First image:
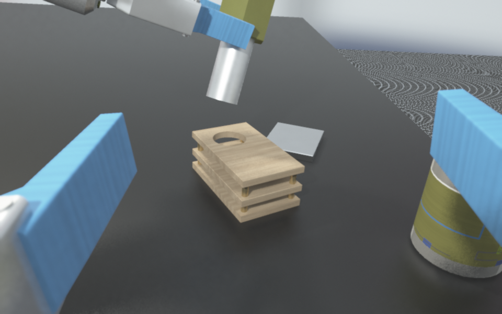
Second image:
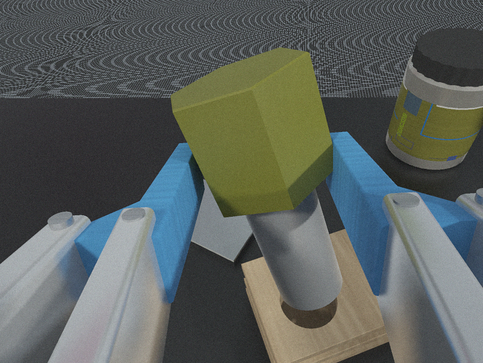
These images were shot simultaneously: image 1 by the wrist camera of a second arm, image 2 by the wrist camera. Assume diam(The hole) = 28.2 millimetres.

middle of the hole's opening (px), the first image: [229, 138]
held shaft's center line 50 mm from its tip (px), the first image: [238, 38]
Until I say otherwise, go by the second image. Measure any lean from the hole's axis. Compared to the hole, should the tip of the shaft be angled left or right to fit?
Left.
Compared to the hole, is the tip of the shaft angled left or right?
Right.
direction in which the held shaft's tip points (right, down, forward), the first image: [-0.28, 0.95, 0.14]
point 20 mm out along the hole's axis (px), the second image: [310, 280]
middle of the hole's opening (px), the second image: [308, 299]
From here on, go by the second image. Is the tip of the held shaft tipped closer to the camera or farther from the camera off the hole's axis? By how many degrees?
closer, 12 degrees
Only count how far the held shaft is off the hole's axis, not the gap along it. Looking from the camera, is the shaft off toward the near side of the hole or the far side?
Near side
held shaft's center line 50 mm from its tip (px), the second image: [272, 183]
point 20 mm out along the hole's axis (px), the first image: [230, 116]
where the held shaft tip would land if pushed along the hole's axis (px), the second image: [305, 314]
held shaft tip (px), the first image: [221, 100]
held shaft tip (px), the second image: [310, 283]
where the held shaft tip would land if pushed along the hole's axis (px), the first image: [220, 137]
